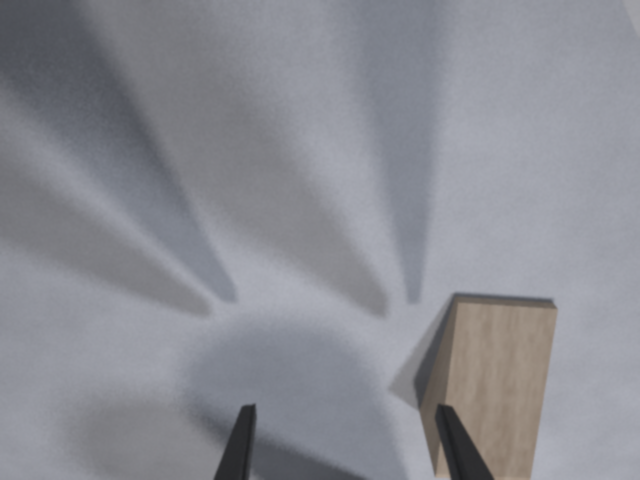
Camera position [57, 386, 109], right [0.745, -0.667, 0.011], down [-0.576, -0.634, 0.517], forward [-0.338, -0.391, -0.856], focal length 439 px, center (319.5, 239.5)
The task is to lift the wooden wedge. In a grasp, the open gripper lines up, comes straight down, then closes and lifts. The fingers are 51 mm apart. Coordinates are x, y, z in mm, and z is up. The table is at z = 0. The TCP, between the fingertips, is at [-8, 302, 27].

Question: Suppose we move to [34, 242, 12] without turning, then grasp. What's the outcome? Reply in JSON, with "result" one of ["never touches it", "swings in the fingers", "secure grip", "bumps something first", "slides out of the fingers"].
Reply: {"result": "bumps something first"}
